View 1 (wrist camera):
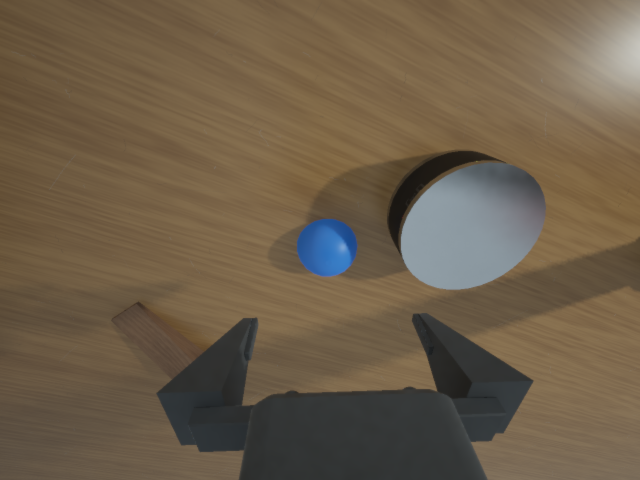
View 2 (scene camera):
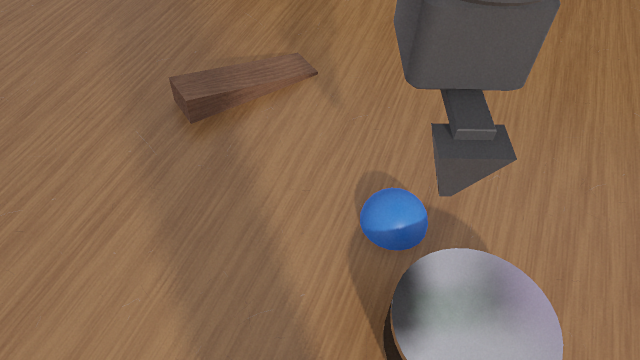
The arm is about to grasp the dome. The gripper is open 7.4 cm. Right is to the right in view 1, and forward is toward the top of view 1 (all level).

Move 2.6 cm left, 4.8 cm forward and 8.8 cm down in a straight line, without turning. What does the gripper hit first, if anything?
The table
